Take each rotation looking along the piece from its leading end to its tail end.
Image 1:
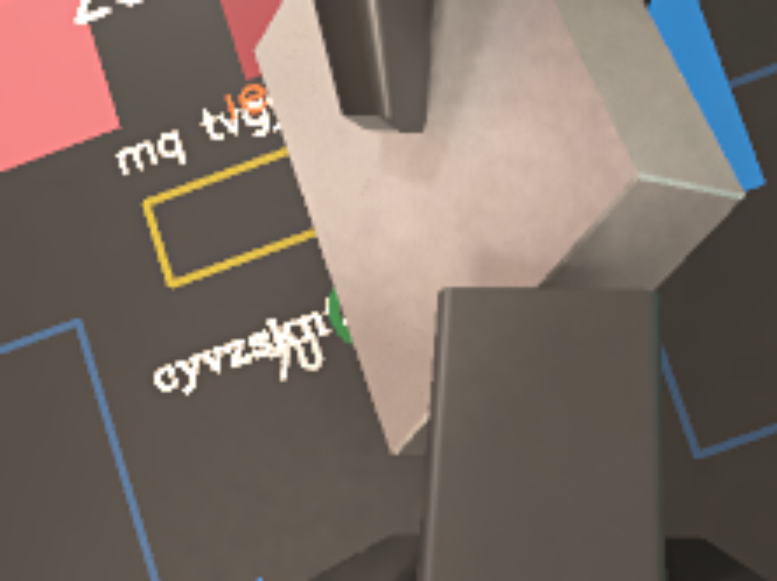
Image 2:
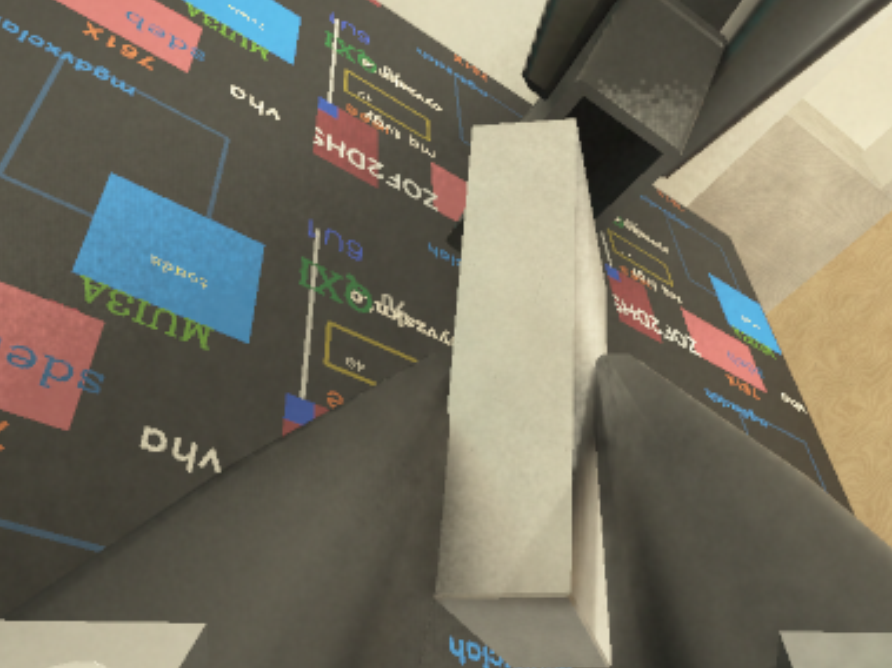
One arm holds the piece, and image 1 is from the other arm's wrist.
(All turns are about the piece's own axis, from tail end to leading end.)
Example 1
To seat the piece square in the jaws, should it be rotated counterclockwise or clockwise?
Counterclockwise
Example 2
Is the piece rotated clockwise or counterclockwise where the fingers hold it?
Clockwise
